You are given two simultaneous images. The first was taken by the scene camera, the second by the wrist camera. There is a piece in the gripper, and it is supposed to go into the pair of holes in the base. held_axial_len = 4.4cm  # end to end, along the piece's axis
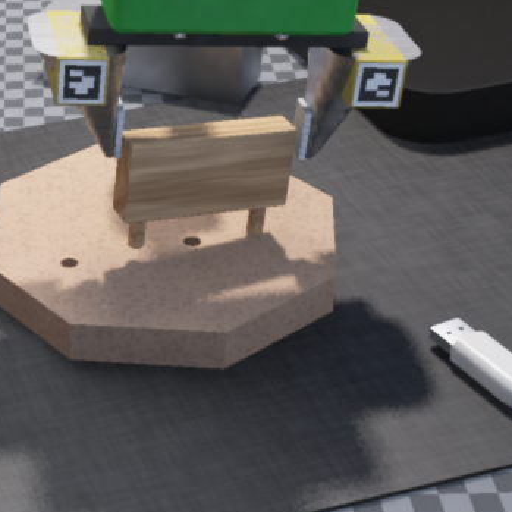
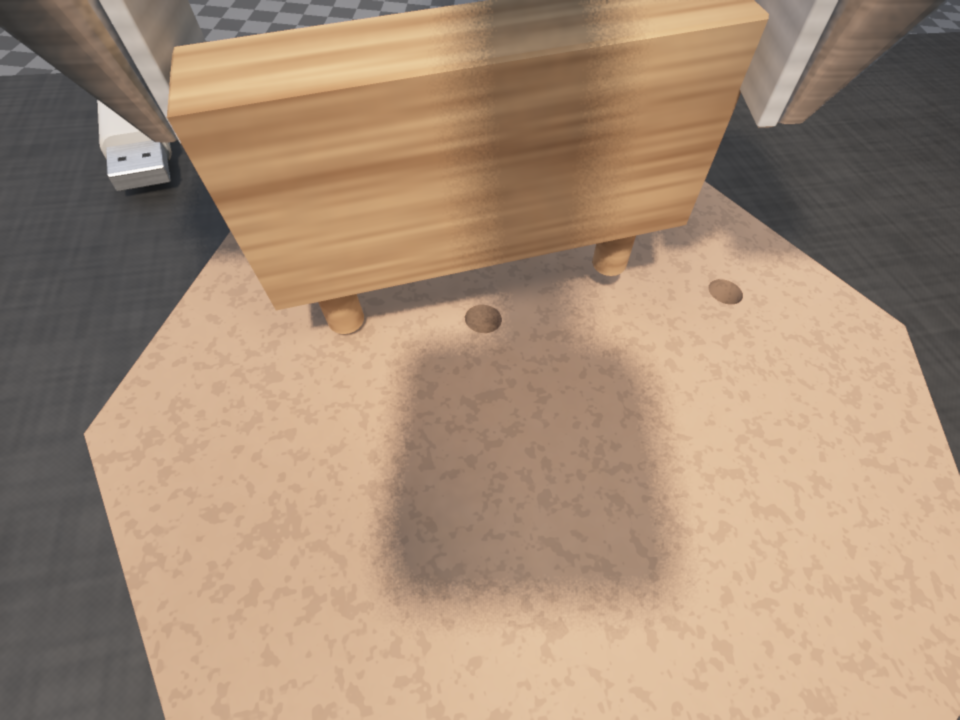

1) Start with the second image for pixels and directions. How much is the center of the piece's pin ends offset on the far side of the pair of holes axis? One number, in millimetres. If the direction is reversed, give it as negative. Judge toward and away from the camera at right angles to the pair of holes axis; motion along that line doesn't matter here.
-7.1
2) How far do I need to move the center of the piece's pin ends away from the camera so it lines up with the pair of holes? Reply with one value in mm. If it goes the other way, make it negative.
7.1
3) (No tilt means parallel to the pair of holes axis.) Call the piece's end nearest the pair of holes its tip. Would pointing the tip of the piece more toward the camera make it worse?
No
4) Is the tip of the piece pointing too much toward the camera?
No
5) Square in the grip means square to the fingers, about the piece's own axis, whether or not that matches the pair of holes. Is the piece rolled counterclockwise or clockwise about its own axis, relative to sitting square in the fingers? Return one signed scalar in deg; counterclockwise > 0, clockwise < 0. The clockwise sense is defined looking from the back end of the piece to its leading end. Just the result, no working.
13
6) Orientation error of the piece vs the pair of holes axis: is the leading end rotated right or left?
Right
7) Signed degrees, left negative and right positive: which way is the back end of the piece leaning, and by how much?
-4°
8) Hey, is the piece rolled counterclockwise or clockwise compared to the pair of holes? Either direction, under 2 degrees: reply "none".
Counterclockwise
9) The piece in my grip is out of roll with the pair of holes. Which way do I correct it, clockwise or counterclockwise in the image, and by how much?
Clockwise, by 3°.
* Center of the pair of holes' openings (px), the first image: (131, 252)
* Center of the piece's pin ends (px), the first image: (195, 239)
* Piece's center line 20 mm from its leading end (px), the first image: (201, 190)
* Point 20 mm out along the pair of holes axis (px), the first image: (131, 205)
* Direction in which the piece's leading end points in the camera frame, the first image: [-0.03, 0.85, 0.53]
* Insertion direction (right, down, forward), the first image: [0.05, 0.81, 0.59]
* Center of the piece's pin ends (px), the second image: (481, 292)
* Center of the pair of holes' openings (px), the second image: (609, 304)
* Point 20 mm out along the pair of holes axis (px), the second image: (643, 217)
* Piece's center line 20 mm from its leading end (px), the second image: (479, 203)
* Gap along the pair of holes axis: 3.1 mm
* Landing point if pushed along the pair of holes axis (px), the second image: (480, 304)
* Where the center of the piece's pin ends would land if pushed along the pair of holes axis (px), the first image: (195, 246)
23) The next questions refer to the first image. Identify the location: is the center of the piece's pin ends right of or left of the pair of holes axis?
Right
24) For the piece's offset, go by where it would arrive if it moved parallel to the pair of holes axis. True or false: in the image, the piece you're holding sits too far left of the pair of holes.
False
